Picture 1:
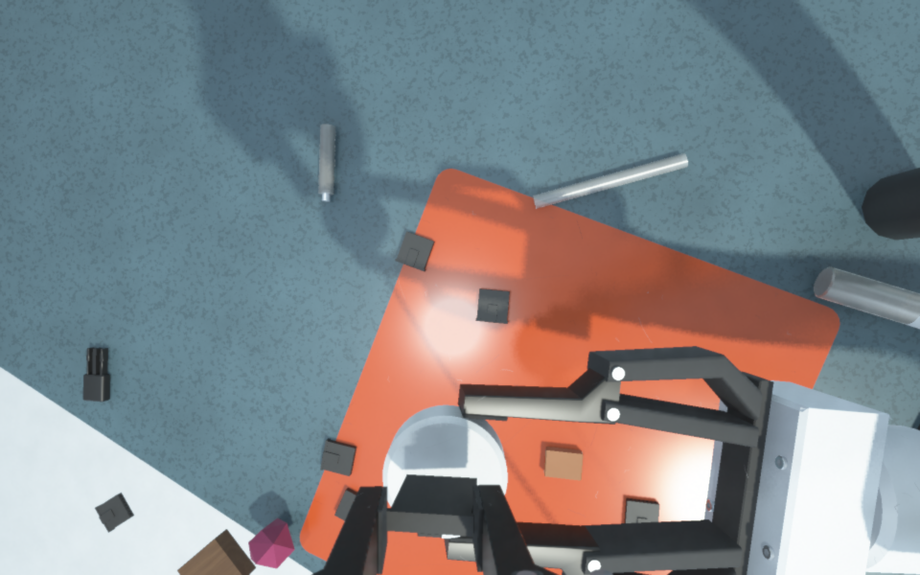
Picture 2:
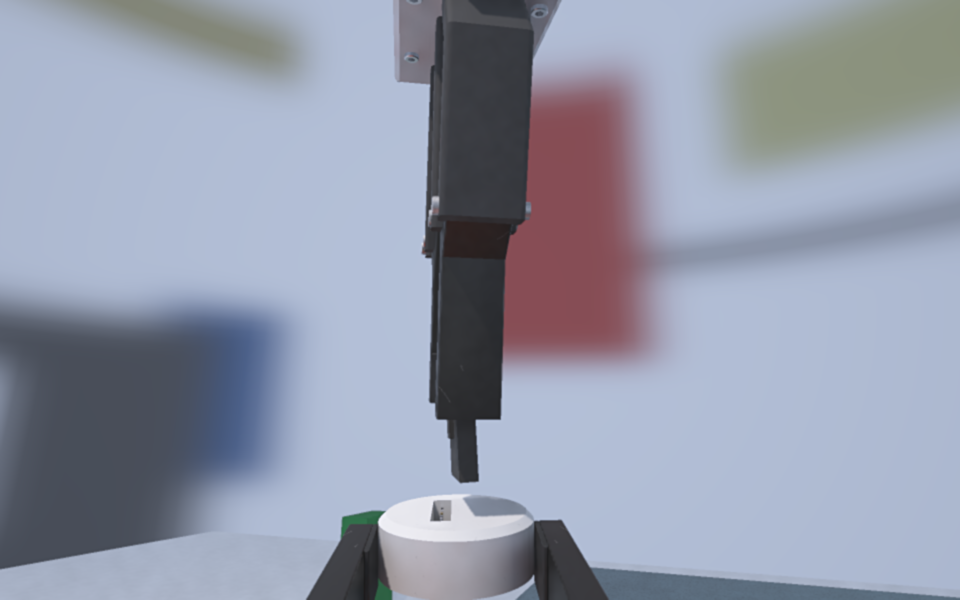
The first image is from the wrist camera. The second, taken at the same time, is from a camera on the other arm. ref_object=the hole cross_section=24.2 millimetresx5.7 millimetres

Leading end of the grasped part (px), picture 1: (441,483)
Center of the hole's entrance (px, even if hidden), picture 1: (441,491)
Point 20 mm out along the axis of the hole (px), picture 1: (437,519)
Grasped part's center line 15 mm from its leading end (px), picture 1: (435,505)
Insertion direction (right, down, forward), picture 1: [0.01, -0.05, 1.00]
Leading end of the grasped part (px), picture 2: (464,478)
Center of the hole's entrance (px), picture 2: (441,509)
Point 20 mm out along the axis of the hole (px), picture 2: (441,439)
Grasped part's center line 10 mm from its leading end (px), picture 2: (462,443)
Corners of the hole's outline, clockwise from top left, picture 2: (433,500), (451,499), (451,521), (429,521)
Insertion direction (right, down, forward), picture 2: [0.01, 0.99, -0.13]
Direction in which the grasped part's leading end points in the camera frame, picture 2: [0.06, 0.97, -0.22]
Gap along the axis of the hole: 8.7 mm
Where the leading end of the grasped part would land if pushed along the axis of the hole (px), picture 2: (464,509)
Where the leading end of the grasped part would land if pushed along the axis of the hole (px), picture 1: (443,473)
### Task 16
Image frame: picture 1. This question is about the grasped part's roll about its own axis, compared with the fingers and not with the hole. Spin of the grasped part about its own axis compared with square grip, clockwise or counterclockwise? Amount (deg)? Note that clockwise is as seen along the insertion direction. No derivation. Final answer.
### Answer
0°
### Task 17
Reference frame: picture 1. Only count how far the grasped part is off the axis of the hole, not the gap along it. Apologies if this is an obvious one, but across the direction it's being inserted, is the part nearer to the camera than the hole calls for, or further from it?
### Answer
nearer
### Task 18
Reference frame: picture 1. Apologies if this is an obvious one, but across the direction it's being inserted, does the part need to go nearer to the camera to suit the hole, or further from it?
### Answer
further
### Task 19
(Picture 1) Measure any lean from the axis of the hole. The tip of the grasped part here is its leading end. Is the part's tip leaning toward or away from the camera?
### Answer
It's leaning toward the camera.
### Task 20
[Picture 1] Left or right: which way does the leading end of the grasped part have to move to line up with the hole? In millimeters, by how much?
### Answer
0.0 mm
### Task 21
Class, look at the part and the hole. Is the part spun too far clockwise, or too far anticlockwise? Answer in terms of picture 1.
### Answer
anticlockwise
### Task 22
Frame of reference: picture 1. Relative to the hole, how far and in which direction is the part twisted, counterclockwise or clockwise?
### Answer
It's twisted 6° counterclockwise.
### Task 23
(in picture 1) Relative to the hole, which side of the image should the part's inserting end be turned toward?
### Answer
Left
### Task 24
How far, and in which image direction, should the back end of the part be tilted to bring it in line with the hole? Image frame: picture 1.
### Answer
5° to the right
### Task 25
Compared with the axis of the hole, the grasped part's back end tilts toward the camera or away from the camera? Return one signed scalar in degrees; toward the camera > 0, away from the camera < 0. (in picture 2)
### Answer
-5
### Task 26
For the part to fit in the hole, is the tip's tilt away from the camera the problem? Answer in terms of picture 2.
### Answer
No
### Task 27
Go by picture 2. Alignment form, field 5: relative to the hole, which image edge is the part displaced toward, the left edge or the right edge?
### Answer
Right edge
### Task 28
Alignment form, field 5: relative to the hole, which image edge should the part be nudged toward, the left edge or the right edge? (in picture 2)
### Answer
Left edge
